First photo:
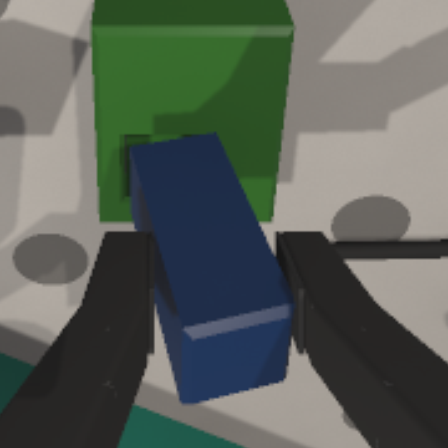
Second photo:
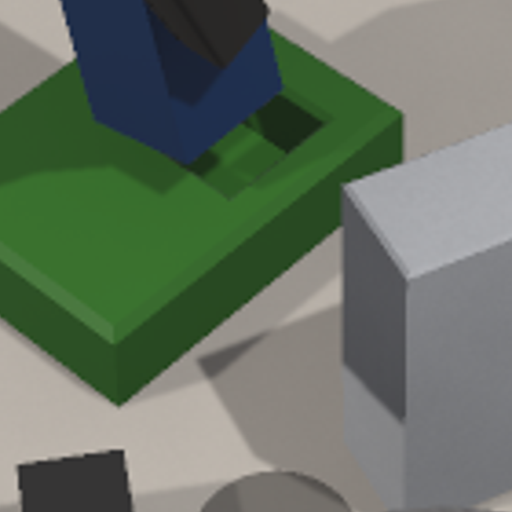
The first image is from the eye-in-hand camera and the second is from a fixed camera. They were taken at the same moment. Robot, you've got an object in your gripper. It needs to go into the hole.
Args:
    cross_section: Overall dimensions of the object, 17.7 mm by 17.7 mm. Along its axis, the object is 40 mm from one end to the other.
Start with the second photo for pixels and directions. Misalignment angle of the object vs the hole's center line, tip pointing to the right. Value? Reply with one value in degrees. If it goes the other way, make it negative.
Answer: +10

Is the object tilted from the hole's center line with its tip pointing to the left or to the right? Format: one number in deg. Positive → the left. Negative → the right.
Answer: -10

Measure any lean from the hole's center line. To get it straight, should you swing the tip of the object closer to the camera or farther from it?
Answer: farther

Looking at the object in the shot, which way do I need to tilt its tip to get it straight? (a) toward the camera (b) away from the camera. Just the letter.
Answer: b

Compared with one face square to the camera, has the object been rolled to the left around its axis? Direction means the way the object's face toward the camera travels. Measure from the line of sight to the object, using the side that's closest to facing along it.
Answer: no

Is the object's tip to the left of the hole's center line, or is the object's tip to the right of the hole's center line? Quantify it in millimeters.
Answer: left, 4.9 mm

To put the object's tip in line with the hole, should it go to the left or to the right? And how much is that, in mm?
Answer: right, 4.9 mm

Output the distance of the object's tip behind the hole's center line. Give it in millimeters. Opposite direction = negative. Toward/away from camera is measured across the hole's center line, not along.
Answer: -3.6

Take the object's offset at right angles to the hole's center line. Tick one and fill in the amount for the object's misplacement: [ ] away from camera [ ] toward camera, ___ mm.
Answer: Toward camera, 3.6 mm
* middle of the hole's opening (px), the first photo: (166, 169)
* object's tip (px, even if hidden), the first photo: (171, 168)
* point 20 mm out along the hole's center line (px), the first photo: (169, 249)
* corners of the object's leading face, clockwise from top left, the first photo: (134, 146), (208, 133), (206, 190), (135, 203)
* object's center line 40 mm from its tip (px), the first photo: (239, 360)
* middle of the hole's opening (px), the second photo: (228, 121)
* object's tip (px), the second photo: (190, 112)
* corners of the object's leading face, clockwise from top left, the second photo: (108, 125), (191, 62), (272, 98), (189, 163)
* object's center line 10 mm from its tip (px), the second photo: (174, 50)
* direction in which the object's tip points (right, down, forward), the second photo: [0.19, 0.84, 0.50]
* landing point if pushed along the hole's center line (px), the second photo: (192, 142)
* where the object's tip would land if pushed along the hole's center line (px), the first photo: (170, 148)
